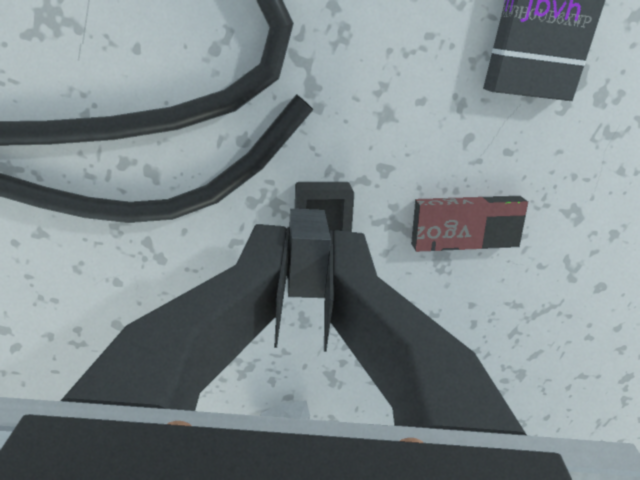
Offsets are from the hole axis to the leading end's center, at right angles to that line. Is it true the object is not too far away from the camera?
Yes
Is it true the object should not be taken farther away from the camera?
No
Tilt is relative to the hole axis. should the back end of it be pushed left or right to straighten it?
right
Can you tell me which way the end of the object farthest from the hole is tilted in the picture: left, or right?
Left
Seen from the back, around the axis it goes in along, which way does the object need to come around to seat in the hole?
Counterclockwise
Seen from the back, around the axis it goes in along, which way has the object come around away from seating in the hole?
Clockwise
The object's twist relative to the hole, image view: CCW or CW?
CW
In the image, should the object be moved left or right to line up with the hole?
Right
